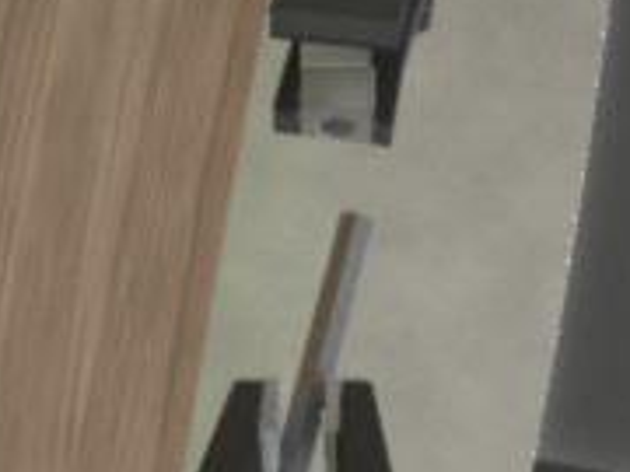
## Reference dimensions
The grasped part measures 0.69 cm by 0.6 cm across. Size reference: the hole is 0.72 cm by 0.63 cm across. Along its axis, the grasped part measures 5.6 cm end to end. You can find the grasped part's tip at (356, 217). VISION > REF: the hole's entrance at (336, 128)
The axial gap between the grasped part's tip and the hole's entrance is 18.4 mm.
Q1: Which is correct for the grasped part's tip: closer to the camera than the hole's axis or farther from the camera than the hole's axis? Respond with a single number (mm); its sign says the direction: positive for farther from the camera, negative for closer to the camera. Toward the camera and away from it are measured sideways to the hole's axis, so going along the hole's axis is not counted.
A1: -0.2

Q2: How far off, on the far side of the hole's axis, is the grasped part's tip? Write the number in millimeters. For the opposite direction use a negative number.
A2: -0.2

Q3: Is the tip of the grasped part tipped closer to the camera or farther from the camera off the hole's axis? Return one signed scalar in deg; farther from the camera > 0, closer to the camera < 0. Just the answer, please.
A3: -7

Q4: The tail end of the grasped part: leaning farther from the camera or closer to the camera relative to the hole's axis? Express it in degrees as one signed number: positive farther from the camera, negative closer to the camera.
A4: 7

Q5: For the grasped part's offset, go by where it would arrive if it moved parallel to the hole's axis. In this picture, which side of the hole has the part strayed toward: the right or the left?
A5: It has strayed toward the right.

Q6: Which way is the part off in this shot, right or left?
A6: It's off to the right.

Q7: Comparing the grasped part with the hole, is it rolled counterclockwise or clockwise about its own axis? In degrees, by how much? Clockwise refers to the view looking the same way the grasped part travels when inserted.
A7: Can't tell exactly from this view: probably between 29° clockwise and 14° counterclockwise. A closer look or another angle would help.

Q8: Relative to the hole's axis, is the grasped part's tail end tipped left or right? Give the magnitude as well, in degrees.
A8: 14° left

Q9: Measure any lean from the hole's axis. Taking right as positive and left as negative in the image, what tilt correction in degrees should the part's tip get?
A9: -14°
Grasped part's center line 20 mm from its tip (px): (329, 323)
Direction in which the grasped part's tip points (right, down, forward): [0.24, -0.91, 0.35]
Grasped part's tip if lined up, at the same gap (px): (335, 218)
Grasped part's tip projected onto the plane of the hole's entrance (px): (357, 128)
